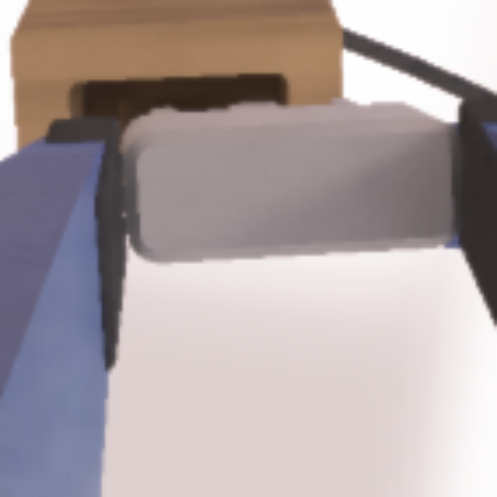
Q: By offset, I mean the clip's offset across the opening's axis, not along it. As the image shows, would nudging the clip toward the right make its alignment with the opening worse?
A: Yes

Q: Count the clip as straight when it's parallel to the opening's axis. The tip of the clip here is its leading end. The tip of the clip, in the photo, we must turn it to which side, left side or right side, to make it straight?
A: right

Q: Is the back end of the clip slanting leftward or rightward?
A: It slants rightward.

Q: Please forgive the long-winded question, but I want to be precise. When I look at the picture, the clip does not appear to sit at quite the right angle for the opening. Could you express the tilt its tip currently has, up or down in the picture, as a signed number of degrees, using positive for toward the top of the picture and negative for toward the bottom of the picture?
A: -9°

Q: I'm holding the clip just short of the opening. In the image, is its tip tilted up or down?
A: Down
